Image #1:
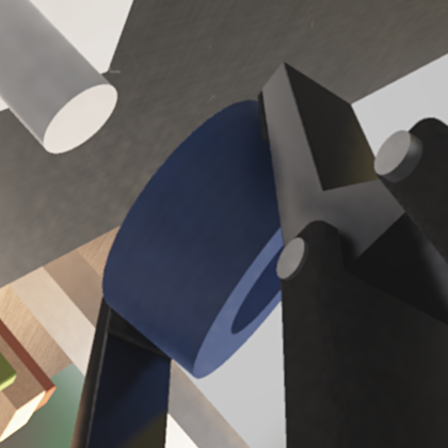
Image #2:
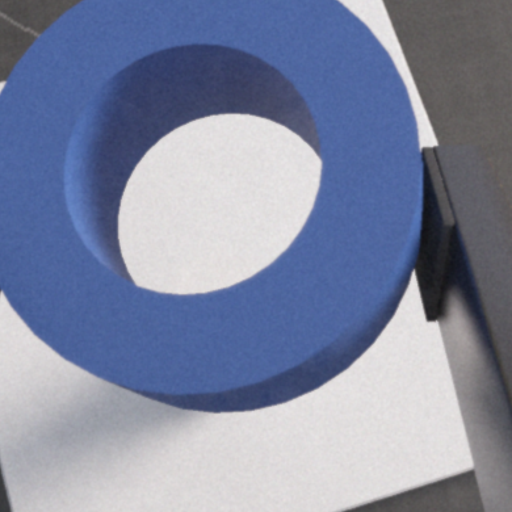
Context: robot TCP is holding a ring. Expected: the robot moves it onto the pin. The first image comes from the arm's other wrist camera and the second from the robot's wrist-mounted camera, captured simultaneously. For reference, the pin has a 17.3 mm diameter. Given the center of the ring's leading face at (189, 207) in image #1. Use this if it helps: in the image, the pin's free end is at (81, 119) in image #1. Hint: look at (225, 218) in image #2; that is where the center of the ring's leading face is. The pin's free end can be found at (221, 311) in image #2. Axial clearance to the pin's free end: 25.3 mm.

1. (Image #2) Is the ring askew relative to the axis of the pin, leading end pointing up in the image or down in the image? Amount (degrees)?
0°
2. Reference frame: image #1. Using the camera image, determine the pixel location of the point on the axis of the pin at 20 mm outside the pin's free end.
(150, 194)
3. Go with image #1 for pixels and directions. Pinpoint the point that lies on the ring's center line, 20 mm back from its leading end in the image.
(273, 269)
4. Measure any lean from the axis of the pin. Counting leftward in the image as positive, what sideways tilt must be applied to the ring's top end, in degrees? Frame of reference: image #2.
-11°
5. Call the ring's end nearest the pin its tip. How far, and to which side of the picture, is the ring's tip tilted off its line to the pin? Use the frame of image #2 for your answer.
11° to the right
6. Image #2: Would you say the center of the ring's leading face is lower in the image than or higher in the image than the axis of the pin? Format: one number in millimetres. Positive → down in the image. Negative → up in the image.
-7.1
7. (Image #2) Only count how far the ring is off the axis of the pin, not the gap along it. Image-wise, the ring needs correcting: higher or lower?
Lower
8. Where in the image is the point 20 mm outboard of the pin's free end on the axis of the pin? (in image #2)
(223, 283)
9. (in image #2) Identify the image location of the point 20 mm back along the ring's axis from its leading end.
(191, 167)
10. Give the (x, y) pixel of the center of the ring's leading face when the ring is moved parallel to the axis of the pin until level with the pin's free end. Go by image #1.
(104, 116)
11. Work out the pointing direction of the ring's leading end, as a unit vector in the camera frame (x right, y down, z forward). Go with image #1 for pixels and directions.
[-0.77, -0.57, 0.30]
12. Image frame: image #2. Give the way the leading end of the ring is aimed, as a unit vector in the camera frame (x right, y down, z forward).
[0.19, 0.28, 0.94]
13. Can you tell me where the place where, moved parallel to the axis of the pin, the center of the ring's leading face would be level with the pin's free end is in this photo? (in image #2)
(223, 264)
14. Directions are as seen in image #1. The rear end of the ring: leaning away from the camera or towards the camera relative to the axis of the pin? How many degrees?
Towards, 6°
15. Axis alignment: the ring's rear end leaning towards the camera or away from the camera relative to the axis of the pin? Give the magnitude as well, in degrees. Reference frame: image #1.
Towards, 6°
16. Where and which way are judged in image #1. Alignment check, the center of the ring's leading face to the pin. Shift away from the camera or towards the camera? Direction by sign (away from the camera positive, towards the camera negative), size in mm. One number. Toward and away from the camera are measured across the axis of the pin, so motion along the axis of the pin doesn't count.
-6.0
